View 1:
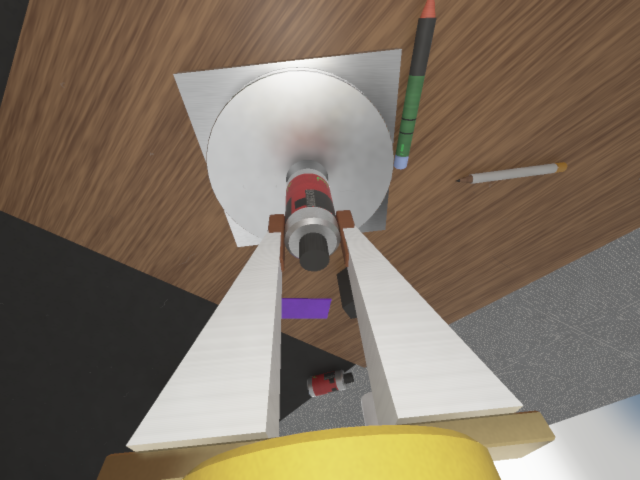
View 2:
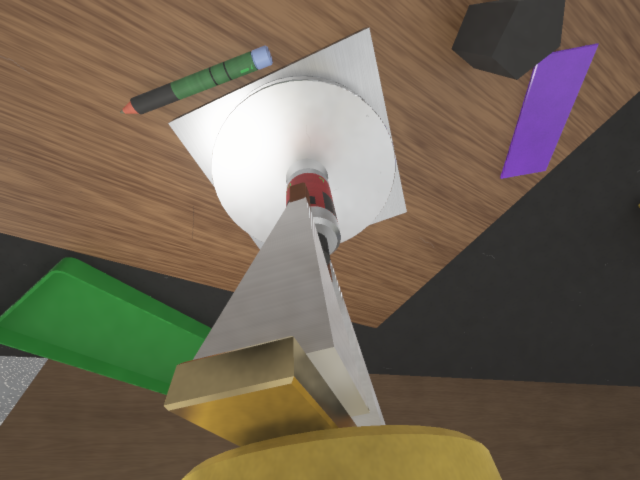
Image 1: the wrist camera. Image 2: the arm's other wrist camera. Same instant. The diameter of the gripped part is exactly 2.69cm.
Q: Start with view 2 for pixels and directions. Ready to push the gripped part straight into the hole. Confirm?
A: Yes. It's lined up and straight, so push it straight in.
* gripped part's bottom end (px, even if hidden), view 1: [307, 187]
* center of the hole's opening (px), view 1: [307, 180]
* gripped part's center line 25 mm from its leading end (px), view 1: [309, 208]
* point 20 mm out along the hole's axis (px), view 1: [308, 195]
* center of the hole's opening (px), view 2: [307, 179]
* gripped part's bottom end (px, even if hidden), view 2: [307, 186]
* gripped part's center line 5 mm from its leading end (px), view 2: [308, 190]
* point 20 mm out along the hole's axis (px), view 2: [308, 194]
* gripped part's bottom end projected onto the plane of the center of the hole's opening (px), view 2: [307, 179]
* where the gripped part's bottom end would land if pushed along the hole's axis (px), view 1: [306, 180]
